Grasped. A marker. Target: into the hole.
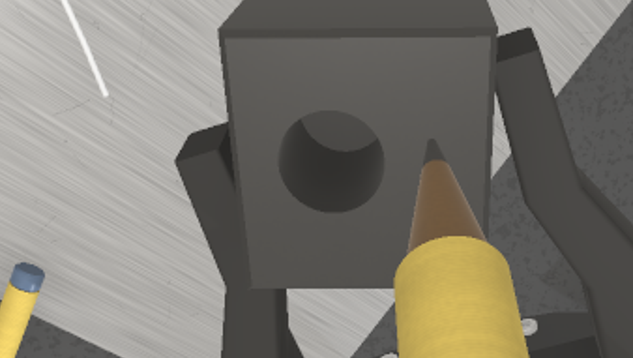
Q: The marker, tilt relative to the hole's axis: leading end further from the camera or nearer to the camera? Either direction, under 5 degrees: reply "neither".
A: nearer
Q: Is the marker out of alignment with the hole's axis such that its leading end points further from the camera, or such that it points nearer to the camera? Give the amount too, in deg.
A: 12 degrees nearer
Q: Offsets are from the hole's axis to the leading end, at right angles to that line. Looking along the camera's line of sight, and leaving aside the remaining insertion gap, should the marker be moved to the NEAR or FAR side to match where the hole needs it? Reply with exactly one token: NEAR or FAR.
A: FAR
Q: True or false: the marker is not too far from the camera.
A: True
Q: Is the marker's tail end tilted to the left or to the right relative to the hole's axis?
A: right
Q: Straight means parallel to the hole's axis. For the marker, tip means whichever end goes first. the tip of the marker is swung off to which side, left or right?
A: left
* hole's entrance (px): [331, 163]
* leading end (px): [431, 142]
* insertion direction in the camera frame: [0.01, -0.52, 0.85]
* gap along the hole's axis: 6.4 mm
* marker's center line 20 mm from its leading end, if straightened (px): [435, 193]
